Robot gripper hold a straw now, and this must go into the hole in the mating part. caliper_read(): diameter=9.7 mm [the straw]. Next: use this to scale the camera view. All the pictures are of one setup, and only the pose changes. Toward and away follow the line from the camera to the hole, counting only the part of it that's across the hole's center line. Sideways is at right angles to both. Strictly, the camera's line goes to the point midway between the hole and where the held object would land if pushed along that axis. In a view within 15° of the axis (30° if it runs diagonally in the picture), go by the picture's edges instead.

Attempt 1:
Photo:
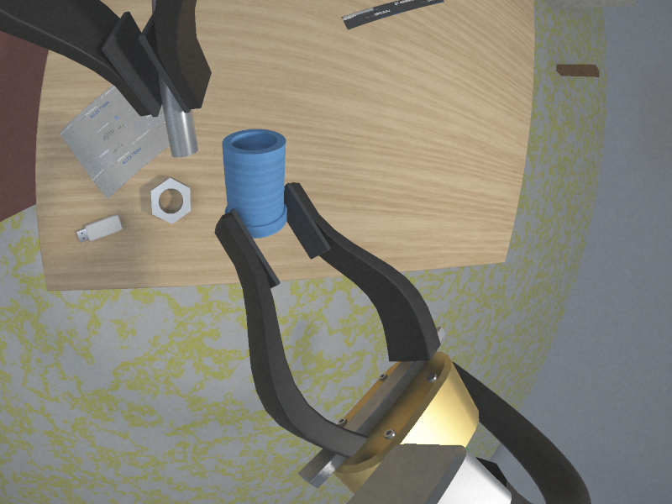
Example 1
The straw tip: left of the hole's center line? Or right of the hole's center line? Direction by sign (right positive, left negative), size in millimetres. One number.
-25.2
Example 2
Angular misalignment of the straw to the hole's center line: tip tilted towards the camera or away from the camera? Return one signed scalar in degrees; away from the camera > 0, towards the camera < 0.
-5
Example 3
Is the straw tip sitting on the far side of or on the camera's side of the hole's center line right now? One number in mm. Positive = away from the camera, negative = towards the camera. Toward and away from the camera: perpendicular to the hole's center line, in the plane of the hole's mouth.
-5.0

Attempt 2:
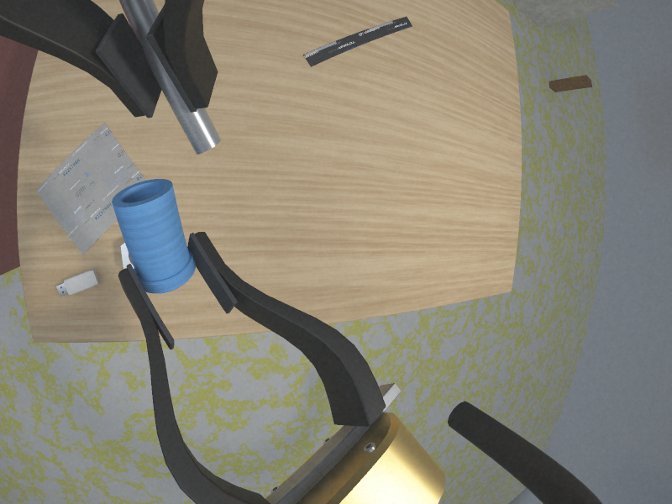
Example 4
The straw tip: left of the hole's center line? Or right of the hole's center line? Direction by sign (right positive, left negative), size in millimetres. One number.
26.4
